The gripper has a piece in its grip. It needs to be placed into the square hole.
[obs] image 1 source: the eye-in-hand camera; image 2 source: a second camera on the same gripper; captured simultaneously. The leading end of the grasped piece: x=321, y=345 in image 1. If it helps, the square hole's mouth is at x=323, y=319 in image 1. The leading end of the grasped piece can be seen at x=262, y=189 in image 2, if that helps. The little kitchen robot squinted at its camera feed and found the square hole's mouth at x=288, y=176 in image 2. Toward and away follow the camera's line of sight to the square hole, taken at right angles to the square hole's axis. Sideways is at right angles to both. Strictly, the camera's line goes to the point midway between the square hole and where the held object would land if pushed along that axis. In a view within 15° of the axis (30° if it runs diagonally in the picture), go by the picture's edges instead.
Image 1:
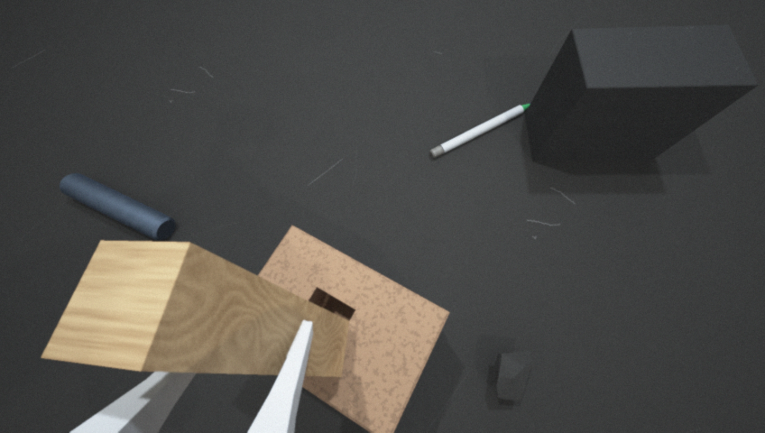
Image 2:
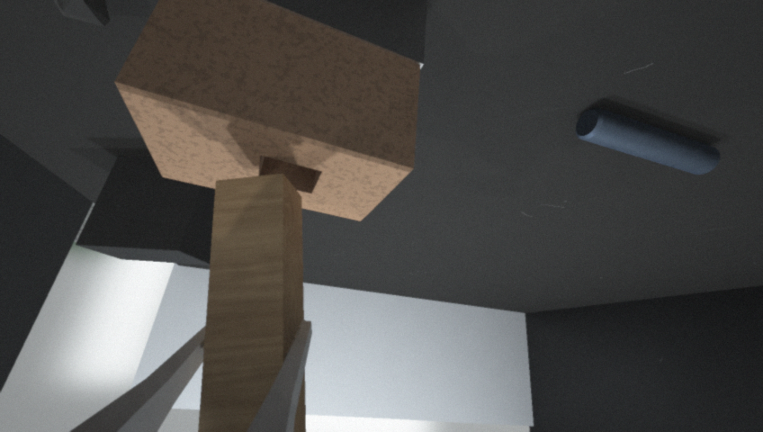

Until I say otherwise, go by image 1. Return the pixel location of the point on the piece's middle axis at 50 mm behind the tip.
x=261, y=331
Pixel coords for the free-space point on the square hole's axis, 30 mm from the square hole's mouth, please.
x=307, y=316
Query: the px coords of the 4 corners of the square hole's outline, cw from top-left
x=316, y=286, x=355, y=309, x=330, y=354, x=290, y=329
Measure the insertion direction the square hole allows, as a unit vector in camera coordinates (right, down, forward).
[0.04, 0.36, 0.93]
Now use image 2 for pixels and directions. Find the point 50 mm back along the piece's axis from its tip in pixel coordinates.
x=259, y=332
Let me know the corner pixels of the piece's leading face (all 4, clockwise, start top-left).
x=215, y=180, x=282, y=173, x=301, y=196, x=245, y=202
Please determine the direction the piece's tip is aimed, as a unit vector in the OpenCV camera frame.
[-0.10, -0.94, 0.32]
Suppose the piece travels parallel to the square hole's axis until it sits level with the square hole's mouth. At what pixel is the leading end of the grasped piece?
x=270, y=161
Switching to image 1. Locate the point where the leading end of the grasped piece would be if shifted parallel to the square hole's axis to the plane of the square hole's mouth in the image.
x=327, y=345
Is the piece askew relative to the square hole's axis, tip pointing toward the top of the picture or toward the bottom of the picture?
down
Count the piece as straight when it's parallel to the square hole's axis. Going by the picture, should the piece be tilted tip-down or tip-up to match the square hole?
tip-up
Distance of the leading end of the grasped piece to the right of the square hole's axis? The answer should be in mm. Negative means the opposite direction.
3
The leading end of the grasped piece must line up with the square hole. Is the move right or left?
left
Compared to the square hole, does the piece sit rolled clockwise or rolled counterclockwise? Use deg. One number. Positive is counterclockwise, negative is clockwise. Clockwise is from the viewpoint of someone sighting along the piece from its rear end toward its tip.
24
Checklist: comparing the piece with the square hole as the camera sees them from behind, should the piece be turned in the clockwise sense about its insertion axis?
Yes
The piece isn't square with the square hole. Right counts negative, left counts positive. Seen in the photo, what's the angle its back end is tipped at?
10°
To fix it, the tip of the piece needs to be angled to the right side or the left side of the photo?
It needs to be angled to the left side.
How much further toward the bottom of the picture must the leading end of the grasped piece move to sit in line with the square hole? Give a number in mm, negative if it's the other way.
-12
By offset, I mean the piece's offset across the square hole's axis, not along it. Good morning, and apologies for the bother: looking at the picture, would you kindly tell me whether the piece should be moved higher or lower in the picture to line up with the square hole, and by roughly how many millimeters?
Higher, by 12 mm
